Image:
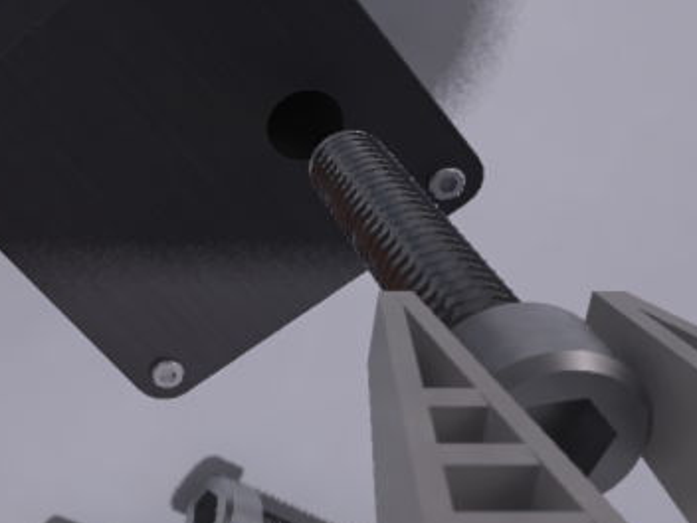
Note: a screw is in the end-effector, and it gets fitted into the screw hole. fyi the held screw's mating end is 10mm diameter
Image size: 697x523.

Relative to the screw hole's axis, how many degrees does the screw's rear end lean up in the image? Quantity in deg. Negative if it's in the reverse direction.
0

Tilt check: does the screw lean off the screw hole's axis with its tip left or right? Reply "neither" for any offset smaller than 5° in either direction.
neither

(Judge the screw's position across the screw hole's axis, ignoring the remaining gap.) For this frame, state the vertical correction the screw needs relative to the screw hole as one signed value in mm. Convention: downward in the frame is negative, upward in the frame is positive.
+1.5 mm
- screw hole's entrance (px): (305, 125)
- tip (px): (346, 164)
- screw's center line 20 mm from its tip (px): (409, 246)
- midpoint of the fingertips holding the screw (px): (494, 327)
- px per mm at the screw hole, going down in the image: 6.9

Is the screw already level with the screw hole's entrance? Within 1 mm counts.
no
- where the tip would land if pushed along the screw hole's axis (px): (325, 135)
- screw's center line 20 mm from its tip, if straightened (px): (409, 247)
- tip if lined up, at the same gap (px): (325, 153)
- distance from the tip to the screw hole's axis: 3.2 mm
